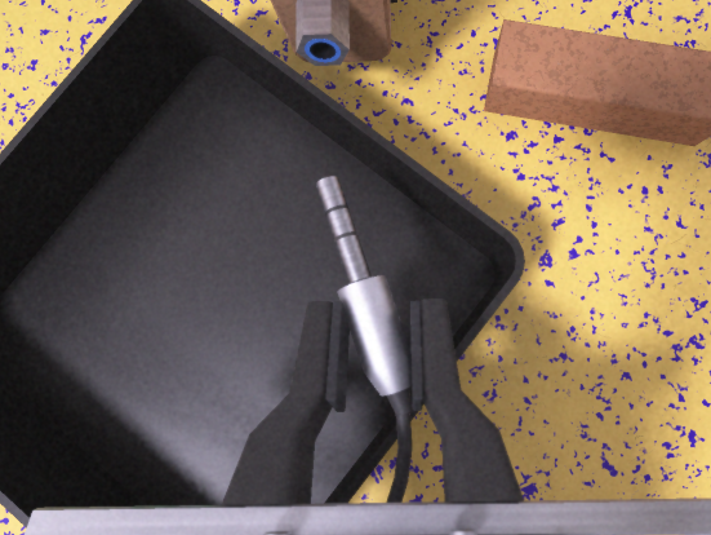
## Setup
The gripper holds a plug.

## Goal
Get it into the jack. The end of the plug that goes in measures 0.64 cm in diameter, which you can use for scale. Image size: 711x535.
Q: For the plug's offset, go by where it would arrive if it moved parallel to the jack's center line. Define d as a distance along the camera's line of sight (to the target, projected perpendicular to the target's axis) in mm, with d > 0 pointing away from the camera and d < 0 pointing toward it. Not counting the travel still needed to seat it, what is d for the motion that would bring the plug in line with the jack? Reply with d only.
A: -3
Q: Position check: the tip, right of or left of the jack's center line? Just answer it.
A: Right
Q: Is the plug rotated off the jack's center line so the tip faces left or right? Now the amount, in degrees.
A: Left, 17 deg
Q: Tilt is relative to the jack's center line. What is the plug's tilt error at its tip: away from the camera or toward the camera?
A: The tip is off by 3° away from the camera.
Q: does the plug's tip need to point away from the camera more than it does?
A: no
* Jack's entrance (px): (322, 50)
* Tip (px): (326, 178)
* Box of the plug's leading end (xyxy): [318, 174, 334, 182]
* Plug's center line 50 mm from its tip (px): (386, 357)
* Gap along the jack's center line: 34 mm
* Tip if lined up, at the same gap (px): (323, 174)
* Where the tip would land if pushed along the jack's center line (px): (325, 58)
